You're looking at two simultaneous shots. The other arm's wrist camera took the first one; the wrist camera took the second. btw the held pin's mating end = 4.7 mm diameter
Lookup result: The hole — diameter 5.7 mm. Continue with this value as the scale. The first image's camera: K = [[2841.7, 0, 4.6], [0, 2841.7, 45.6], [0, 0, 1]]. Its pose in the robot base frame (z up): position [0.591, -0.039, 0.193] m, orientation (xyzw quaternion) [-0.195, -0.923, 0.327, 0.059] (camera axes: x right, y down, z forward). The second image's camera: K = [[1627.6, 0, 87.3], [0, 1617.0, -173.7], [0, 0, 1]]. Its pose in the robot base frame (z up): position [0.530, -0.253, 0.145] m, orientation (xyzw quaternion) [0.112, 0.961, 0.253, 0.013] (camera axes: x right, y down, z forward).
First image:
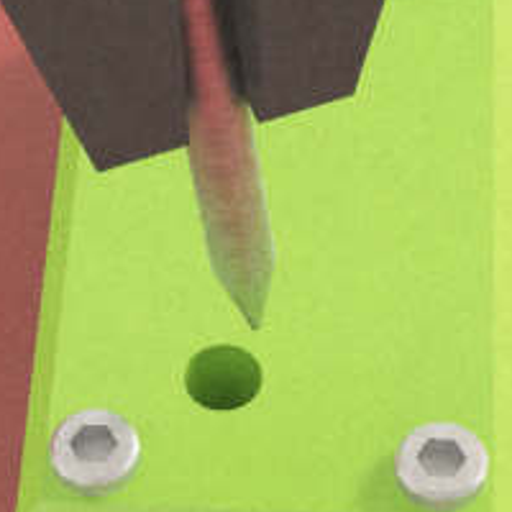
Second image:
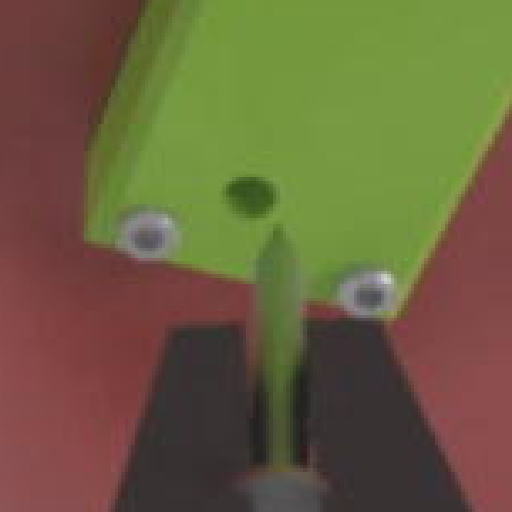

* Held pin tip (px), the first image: [256, 326]
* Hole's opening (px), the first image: [223, 377]
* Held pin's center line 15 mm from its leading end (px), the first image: [227, 178]
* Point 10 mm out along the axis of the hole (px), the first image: [217, 299]
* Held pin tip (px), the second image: [278, 227]
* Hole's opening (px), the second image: [249, 198]
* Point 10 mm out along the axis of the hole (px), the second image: [253, 266]
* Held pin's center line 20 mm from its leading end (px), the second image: [279, 350]
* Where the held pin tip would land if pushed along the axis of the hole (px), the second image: [276, 195]
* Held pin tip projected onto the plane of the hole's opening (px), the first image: [258, 364]
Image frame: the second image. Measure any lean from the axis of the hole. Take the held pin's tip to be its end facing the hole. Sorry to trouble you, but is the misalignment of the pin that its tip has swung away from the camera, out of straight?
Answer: Yes
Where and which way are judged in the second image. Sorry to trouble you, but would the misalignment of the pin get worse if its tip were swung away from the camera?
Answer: Yes
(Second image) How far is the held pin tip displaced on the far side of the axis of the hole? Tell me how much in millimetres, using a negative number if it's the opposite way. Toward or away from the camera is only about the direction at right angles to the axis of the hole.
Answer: 0
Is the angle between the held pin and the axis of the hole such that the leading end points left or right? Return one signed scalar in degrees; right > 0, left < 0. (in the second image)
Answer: +2.5
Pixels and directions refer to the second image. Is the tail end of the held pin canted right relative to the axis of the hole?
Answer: No
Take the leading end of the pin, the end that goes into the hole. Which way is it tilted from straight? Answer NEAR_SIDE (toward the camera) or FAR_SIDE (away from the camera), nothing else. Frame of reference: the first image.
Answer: NEAR_SIDE
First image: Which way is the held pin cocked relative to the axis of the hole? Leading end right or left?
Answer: Right
